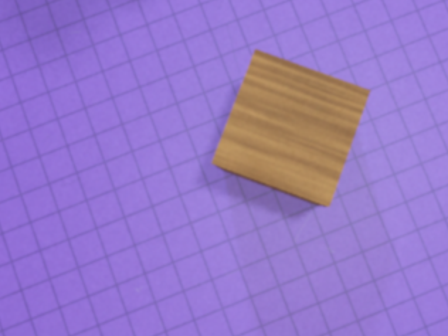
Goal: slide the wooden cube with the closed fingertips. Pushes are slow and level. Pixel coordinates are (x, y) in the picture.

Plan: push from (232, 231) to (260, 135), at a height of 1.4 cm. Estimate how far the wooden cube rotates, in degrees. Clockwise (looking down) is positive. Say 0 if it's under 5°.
42
